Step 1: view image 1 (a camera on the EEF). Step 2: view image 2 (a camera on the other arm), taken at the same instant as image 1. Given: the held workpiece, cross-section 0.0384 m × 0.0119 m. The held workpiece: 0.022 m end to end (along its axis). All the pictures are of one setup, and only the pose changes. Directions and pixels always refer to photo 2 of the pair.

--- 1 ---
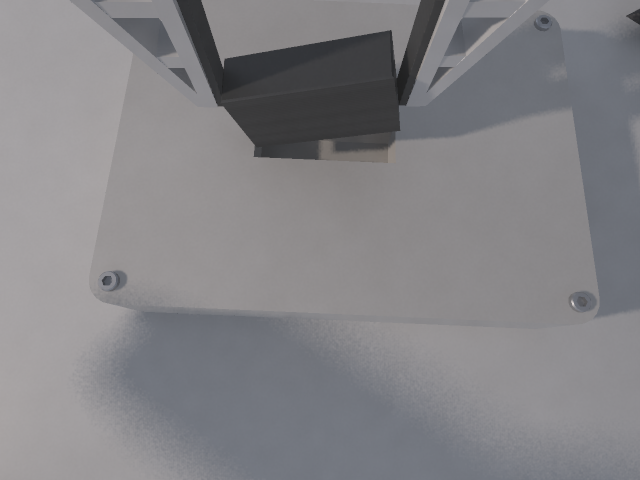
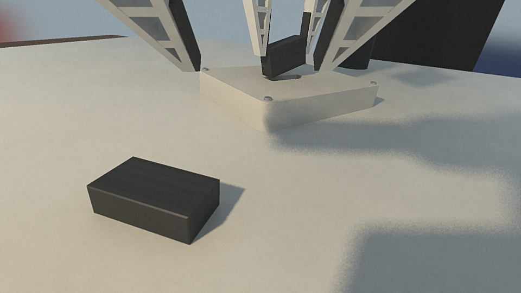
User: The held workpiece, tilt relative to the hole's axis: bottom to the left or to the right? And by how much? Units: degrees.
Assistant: 10 deg right

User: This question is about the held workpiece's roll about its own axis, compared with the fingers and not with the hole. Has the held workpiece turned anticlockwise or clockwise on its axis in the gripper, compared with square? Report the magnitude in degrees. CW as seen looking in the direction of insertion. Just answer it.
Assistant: 1 deg clockwise

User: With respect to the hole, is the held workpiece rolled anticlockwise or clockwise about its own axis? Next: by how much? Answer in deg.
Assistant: 2 deg anticlockwise

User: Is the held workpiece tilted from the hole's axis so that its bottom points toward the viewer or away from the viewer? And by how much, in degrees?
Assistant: 10 deg away

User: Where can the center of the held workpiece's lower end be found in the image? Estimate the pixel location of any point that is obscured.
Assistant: (284, 69)

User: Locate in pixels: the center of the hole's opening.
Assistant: (285, 77)

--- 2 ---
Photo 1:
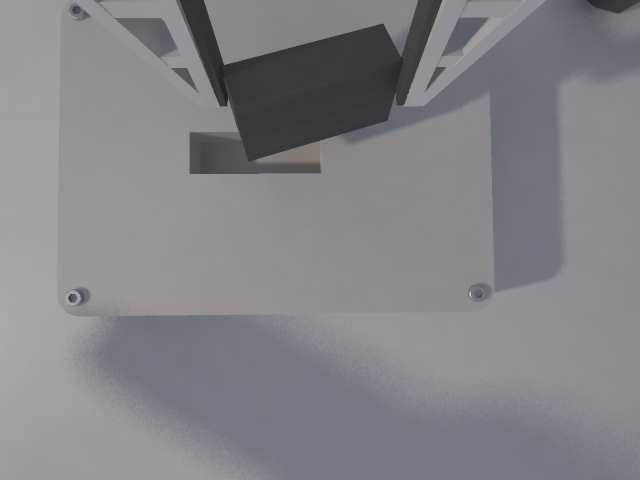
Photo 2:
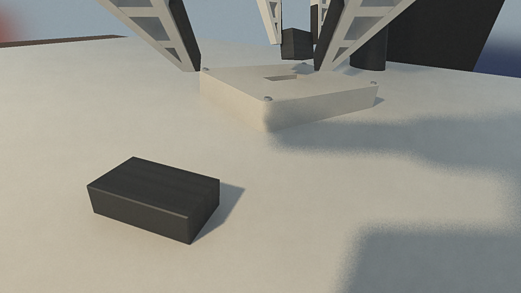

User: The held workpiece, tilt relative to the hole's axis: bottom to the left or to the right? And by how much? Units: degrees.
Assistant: 12 deg right

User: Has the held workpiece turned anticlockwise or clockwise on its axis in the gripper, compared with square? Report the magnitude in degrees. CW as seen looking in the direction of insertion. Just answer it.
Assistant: 19 deg anticlockwise

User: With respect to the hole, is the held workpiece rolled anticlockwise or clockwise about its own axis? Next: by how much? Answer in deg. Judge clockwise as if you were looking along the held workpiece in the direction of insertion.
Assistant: 18 deg anticlockwise

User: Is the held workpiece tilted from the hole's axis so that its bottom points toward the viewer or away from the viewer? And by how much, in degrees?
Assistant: 13 deg toward

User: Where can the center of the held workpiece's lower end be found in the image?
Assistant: (298, 59)

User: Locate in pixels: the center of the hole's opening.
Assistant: (285, 77)

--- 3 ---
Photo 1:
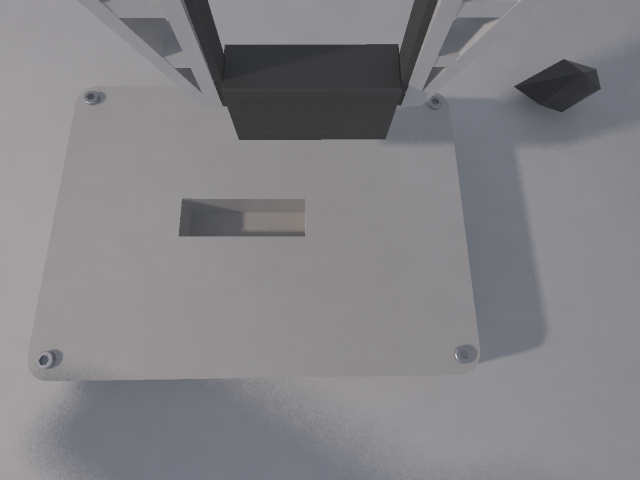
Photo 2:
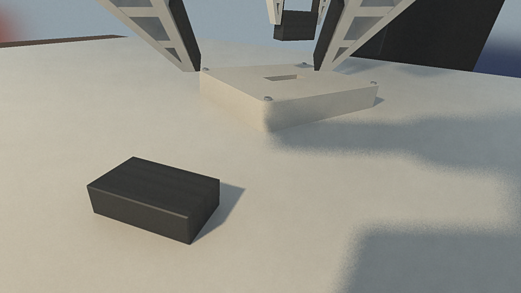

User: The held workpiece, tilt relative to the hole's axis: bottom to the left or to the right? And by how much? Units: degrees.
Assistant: 0 deg

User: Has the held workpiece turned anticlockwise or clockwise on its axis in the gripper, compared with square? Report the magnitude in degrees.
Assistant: 0 deg

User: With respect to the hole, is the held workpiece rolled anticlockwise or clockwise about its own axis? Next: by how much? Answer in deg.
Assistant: 0 deg

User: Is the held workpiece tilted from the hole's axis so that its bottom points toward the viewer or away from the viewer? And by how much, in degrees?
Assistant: 3 deg away

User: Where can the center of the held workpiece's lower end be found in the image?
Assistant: (294, 39)

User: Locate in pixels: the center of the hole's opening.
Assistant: (285, 77)

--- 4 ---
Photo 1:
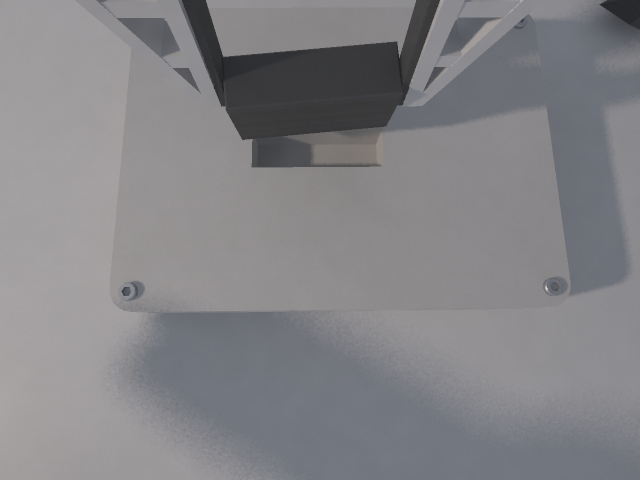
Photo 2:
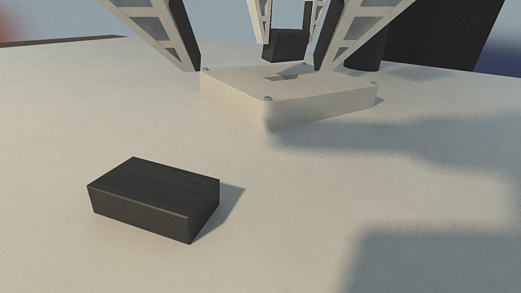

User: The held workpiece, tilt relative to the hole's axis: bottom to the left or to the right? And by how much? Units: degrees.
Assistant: 5 deg left

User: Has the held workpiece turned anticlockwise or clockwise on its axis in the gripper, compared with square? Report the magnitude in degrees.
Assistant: 5 deg anticlockwise

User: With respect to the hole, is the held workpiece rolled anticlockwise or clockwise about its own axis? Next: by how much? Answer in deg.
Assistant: 5 deg anticlockwise

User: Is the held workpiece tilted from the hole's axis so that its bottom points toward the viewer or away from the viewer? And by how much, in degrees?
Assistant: 5 deg away

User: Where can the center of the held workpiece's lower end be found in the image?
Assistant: (283, 59)

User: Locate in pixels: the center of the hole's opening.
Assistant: (285, 77)
